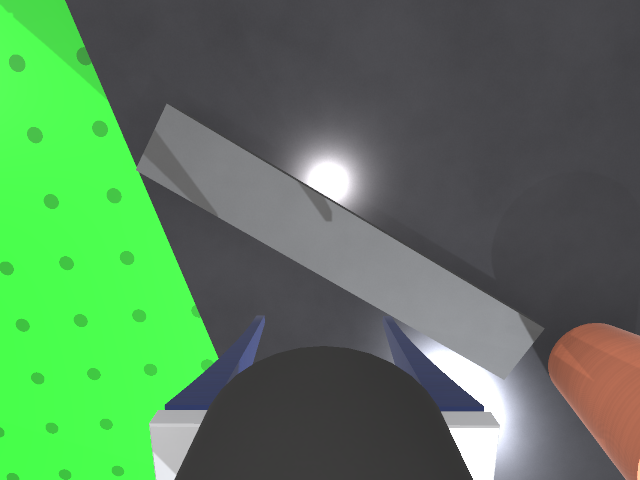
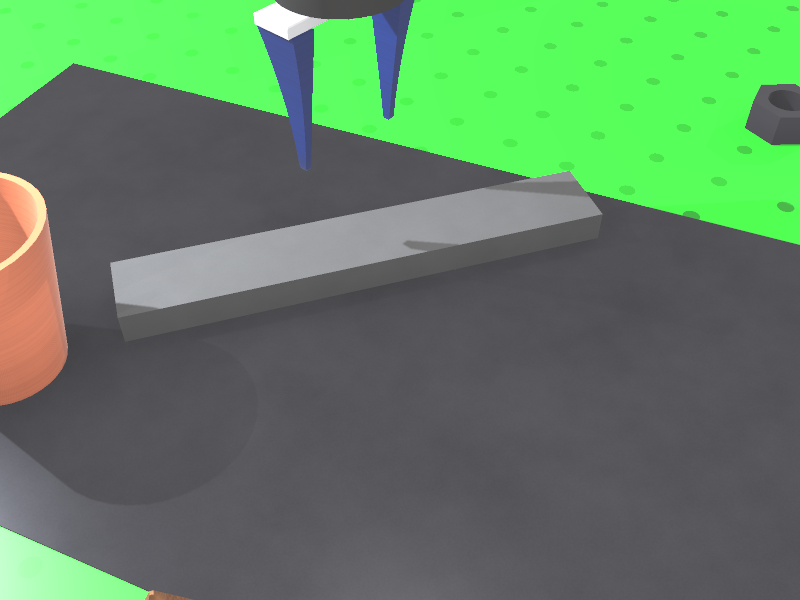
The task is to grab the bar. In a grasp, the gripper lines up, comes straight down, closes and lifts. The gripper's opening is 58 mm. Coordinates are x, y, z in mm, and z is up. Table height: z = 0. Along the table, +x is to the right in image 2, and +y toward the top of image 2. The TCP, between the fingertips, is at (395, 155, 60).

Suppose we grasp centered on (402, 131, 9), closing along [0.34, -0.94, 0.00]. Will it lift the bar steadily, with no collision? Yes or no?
Yes
